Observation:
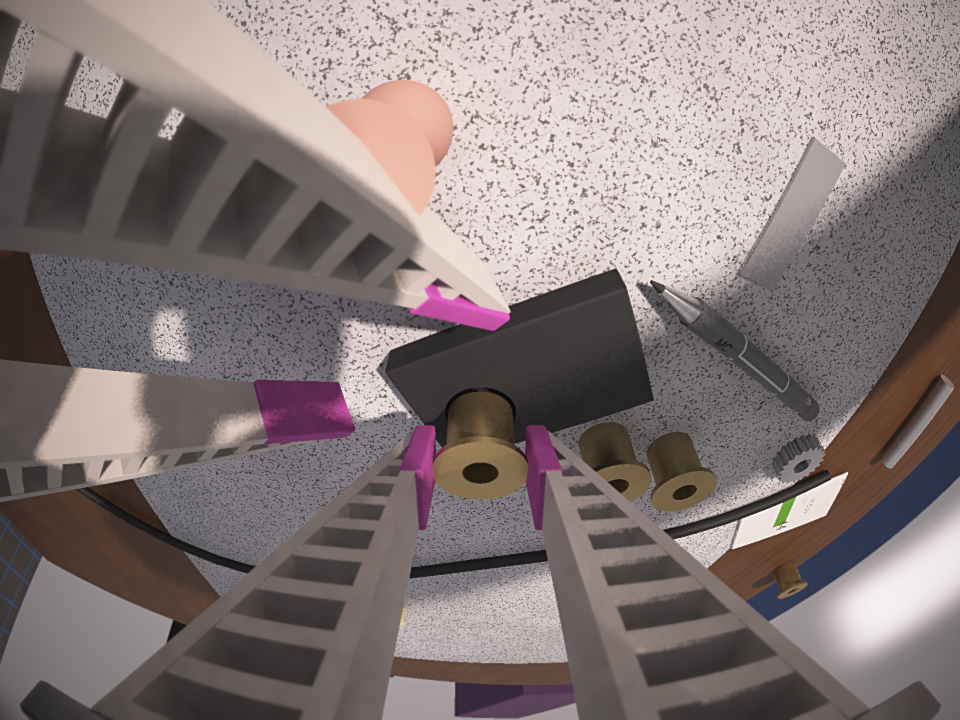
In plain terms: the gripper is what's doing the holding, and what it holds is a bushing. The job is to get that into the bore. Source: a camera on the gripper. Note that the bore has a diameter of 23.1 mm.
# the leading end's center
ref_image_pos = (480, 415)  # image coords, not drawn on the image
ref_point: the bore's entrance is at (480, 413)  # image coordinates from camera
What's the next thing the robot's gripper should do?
It's lined up and straight, so slide it straight in.

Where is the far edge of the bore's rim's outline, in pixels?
(480, 437)

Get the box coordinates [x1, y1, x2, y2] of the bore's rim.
[445, 387, 516, 436]

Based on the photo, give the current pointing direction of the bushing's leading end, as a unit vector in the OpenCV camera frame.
[0.00, -0.63, 0.78]

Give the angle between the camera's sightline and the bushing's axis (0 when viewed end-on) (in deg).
46

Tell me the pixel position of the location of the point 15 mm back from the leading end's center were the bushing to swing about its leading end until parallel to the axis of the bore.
(480, 451)

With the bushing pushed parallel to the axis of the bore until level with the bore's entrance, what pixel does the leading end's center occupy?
(480, 411)
